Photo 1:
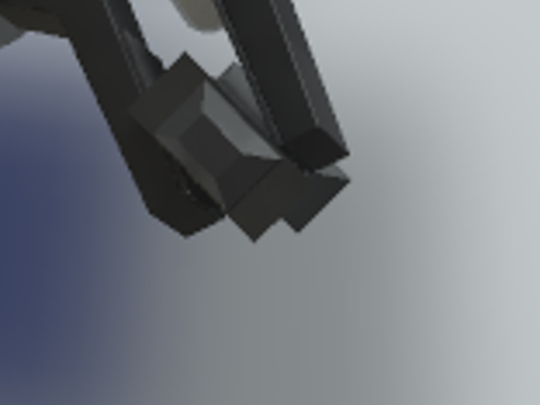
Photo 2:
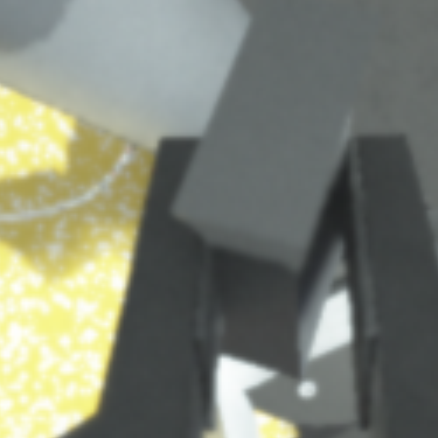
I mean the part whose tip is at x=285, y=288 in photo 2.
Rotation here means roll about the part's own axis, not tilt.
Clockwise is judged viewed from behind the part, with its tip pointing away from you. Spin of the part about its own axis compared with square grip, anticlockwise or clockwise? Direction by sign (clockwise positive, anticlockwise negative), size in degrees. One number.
18
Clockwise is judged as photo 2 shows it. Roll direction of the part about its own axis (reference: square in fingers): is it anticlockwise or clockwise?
Clockwise
